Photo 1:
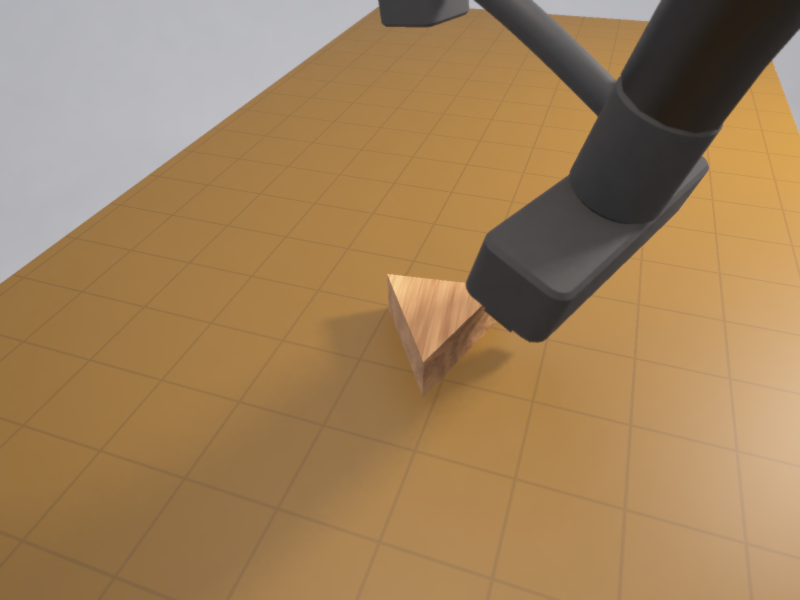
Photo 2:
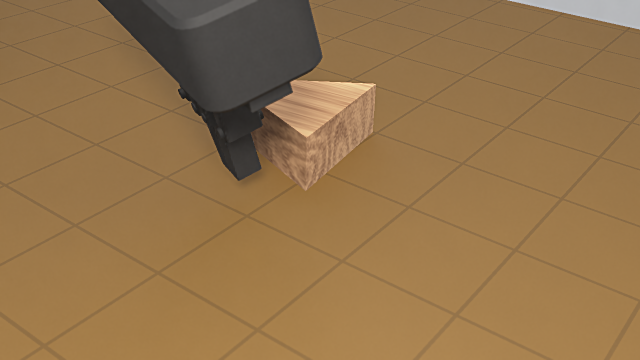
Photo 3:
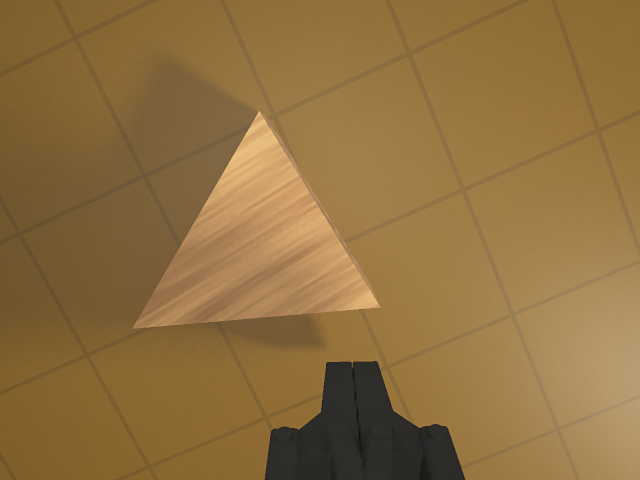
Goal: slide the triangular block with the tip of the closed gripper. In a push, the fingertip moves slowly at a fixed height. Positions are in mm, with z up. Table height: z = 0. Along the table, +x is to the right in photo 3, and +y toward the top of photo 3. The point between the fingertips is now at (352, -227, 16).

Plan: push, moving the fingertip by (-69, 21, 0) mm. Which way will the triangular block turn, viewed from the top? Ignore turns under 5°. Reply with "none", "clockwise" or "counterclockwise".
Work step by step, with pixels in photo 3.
The push goes from (351, 375) to (141, 313).
In photo 3, it goes mostly left.
The center of mass is at (262, 244).
The push's line passes below the center of mass.
Pushing left, below the center of mass, turns it clockwise.
Answer: clockwise
